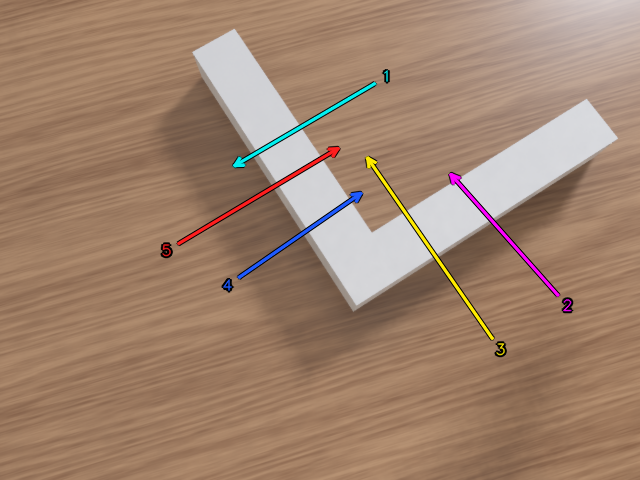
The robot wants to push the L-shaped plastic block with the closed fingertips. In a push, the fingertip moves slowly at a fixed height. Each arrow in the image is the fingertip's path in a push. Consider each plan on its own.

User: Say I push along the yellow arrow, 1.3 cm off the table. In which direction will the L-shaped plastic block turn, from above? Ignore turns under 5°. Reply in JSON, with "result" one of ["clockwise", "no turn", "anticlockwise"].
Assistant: {"result": "no turn"}

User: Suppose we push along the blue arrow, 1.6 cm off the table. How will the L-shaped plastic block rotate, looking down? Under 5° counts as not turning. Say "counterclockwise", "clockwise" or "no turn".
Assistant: no turn
